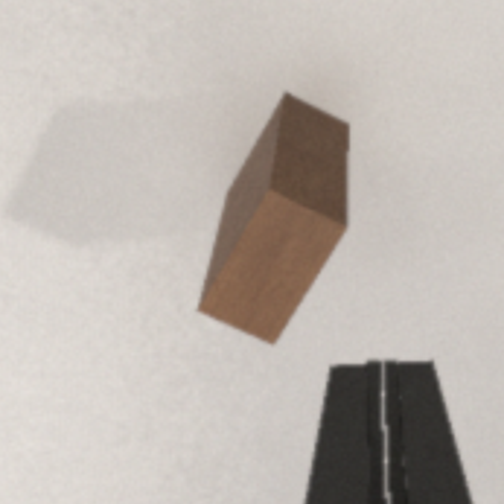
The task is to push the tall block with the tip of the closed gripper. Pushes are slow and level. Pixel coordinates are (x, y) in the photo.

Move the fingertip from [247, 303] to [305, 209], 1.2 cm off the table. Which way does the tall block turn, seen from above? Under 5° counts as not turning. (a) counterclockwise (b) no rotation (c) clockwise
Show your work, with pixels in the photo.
In the photo, it goes mostly up.
The center of mass is at [280, 208]. Projected to the push's height, it's at [285, 173].
The push's line passes right of the center of mass.
Pushing up, right of the center of mass, turns it counterclockwise.
Answer: a
